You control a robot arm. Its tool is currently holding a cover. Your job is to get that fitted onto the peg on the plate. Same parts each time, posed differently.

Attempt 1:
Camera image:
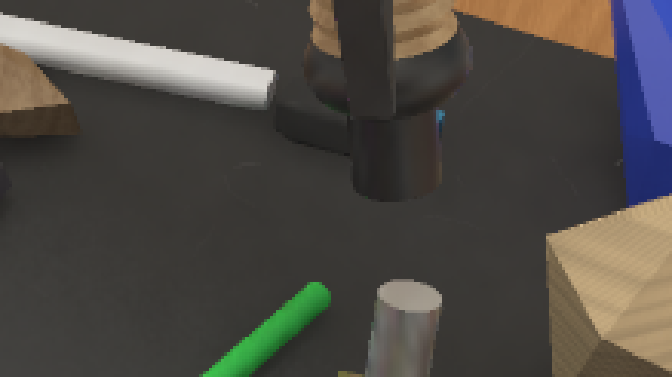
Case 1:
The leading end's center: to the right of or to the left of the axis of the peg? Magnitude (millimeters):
7.5 mm left
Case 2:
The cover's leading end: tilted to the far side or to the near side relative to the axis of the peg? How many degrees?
3° to the far side
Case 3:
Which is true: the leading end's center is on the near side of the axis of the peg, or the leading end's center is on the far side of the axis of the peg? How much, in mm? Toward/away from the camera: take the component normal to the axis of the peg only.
0.6 mm to the far side

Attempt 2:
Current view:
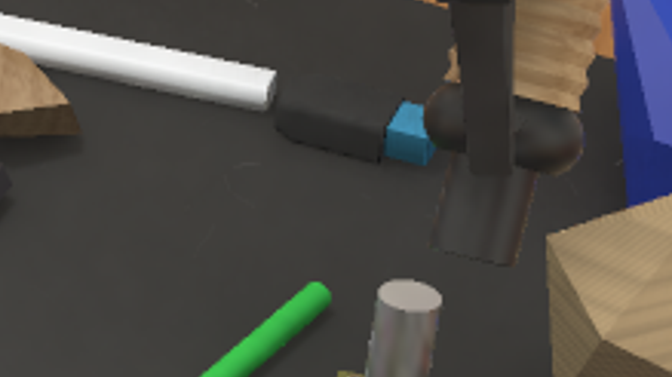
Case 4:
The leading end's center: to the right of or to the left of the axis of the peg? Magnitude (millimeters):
13.1 mm right
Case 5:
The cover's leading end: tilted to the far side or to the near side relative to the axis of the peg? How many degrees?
25° to the near side
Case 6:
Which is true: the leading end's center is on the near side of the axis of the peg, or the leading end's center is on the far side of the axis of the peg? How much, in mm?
1.6 mm to the near side

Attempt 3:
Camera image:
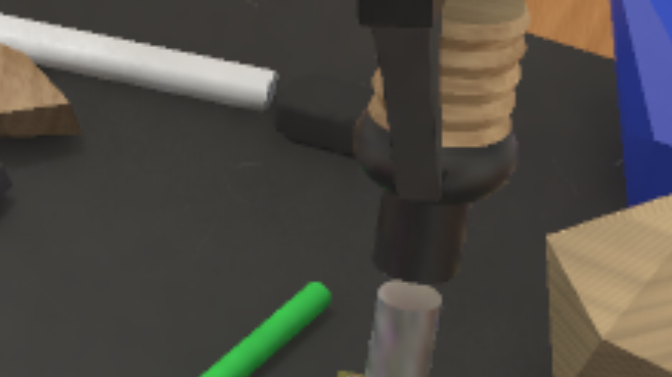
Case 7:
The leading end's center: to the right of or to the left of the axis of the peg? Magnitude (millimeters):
0.0 mm
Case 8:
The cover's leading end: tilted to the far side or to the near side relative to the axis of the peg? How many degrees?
0°
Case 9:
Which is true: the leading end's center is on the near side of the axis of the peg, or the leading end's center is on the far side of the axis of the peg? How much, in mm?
0.0 mm

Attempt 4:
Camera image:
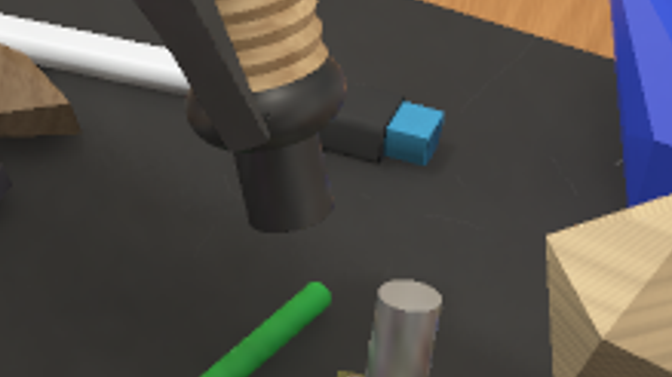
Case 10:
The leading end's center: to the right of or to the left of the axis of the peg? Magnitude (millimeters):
31.7 mm left
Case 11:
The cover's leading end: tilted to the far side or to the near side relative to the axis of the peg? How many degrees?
2° to the near side
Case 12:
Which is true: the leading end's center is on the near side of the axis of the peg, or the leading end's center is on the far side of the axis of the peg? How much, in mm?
14.3 mm to the far side

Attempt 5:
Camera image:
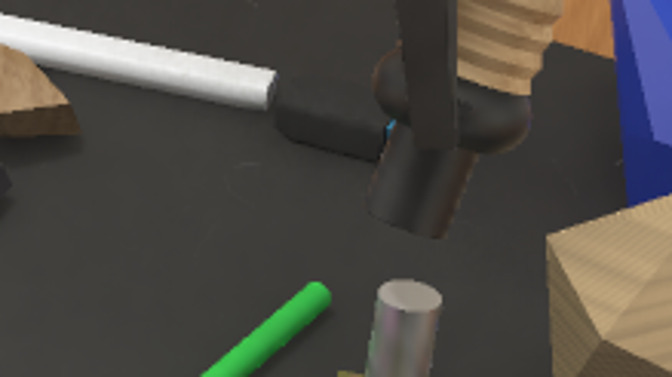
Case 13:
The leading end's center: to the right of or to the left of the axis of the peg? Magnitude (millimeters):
4.4 mm left
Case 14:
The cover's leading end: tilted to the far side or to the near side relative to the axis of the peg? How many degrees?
15° to the near side
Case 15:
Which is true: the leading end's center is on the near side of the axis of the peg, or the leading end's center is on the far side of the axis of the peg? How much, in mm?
0.6 mm to the far side

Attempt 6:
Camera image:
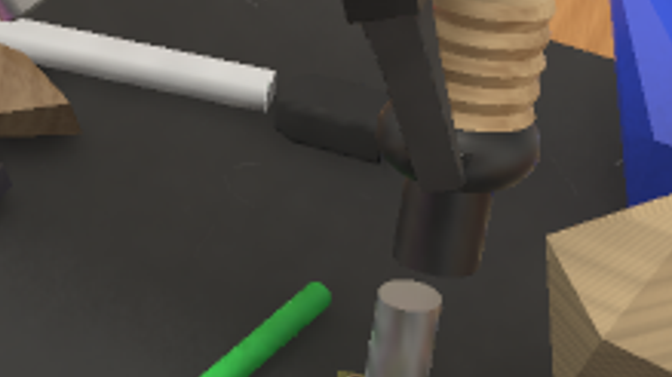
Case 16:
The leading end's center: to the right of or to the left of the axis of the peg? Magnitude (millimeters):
4.7 mm right
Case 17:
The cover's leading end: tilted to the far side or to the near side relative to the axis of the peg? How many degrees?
6° to the near side
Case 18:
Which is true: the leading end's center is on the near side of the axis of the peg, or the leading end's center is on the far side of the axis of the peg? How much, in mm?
0.6 mm to the near side

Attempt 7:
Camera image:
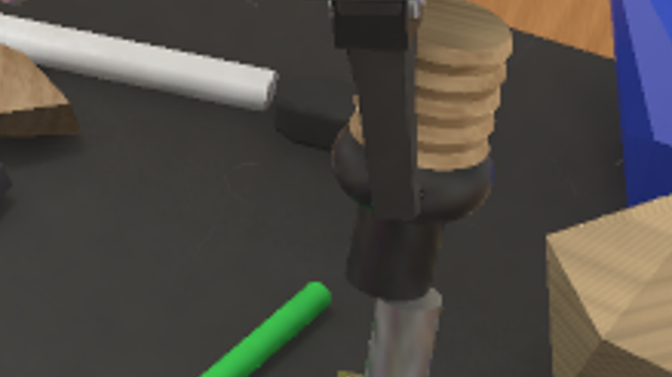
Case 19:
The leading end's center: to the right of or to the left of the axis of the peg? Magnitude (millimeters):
6.1 mm left
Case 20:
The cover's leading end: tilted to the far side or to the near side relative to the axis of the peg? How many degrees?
0°
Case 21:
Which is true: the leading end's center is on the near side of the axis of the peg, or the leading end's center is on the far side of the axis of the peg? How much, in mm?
5.0 mm to the far side

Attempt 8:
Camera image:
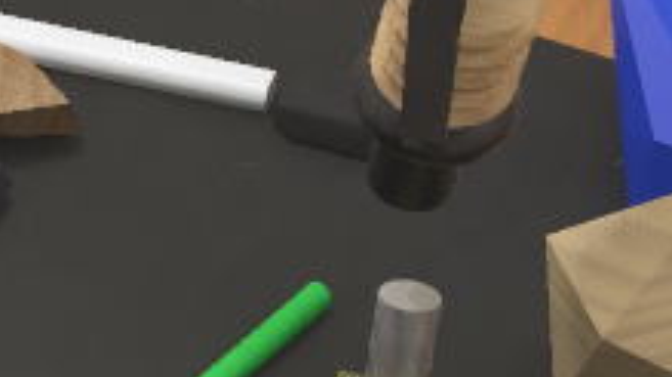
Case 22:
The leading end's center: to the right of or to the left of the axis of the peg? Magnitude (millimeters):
4.6 mm left
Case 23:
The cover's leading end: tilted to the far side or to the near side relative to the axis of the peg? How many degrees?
24° to the far side
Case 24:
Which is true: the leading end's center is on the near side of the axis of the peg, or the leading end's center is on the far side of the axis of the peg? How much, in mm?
1.5 mm to the far side
